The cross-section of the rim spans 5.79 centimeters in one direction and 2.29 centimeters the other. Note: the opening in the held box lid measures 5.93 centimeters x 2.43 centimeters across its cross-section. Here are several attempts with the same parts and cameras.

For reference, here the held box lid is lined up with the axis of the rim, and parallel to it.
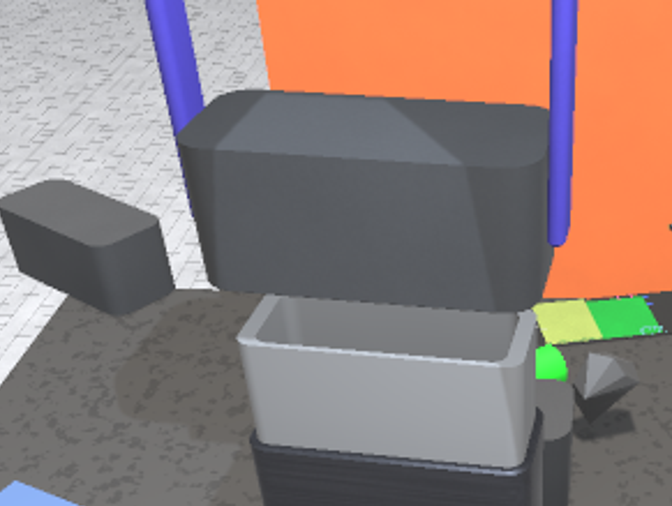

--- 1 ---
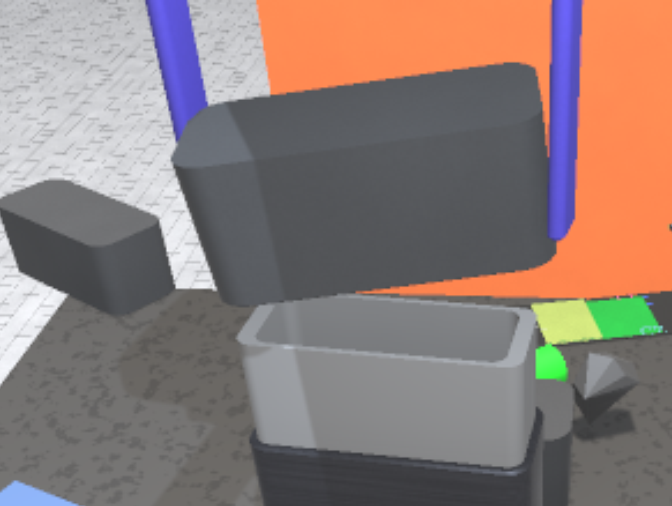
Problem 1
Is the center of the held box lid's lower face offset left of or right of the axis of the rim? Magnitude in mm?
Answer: right, 1.3 mm
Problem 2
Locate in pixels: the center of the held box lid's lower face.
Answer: (389, 251)

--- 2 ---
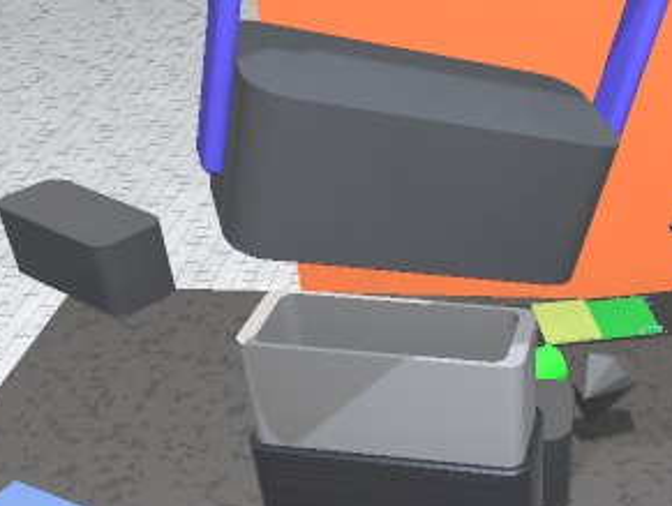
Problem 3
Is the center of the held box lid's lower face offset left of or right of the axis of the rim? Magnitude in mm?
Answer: right, 3.2 mm
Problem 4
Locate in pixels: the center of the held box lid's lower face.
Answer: (397, 231)

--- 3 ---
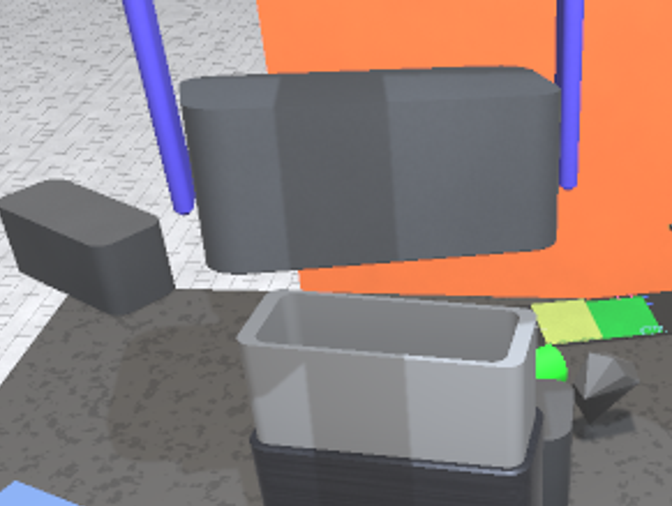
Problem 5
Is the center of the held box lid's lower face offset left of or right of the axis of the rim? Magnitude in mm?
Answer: left, 0.1 mm
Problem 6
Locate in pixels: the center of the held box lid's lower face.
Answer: (380, 237)

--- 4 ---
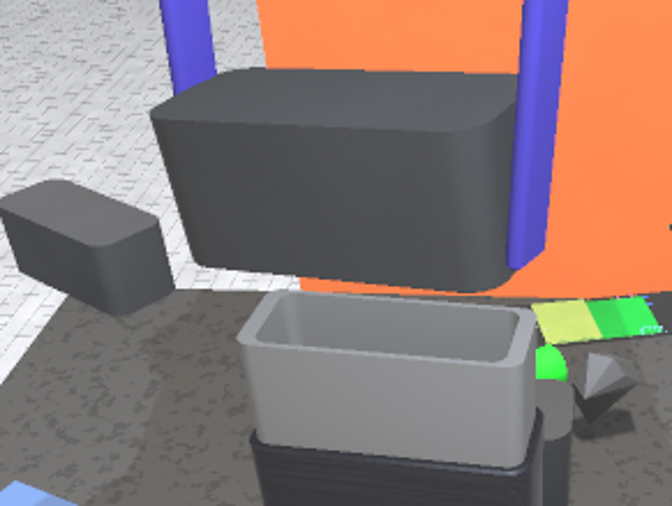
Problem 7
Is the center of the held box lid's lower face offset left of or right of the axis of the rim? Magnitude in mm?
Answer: left, 2.7 mm
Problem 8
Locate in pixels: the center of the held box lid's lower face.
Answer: (366, 246)

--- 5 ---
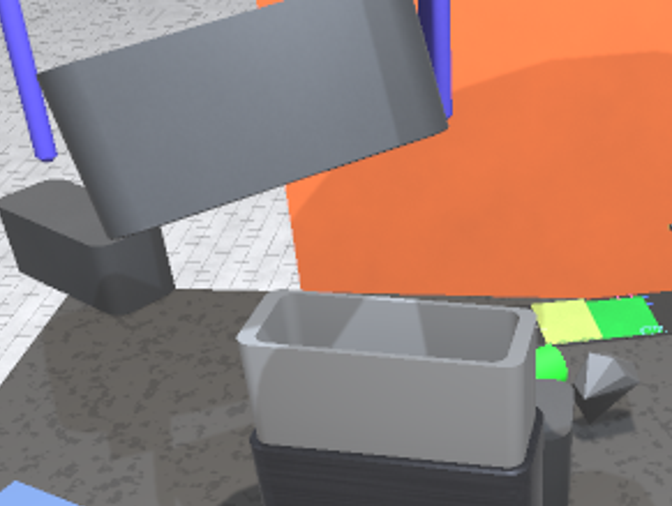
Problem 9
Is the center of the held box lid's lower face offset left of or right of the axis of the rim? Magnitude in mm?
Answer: left, 17.8 mm
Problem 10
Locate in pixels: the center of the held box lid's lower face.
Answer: (276, 179)

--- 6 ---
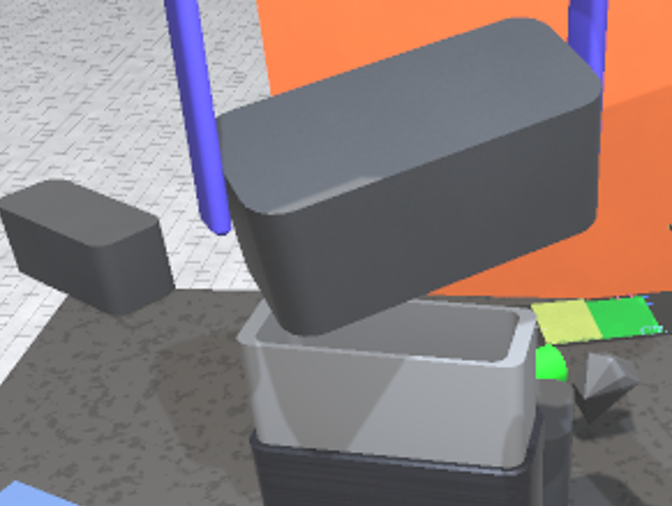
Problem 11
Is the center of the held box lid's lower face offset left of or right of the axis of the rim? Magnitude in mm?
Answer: right, 8.0 mm
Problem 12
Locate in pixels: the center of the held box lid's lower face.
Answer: (423, 235)
